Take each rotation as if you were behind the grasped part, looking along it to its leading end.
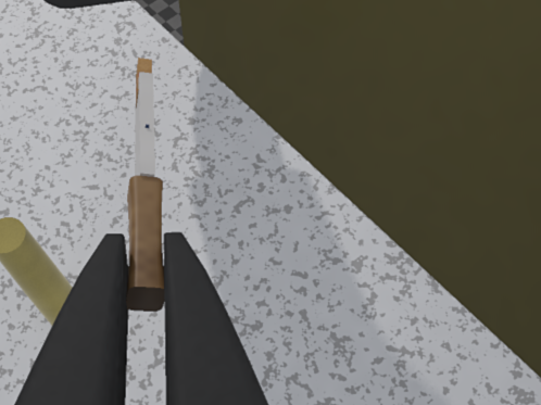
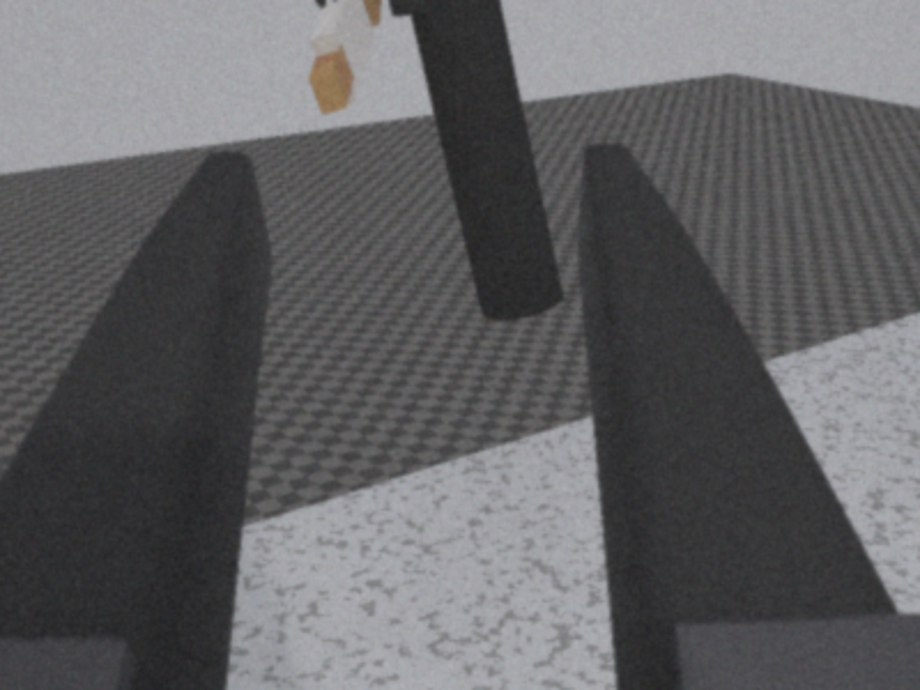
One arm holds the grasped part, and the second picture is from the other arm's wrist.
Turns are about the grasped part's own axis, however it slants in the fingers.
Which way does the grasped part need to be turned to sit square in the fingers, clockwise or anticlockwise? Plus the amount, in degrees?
10° anticlockwise

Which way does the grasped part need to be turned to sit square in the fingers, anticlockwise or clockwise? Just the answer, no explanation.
Anticlockwise
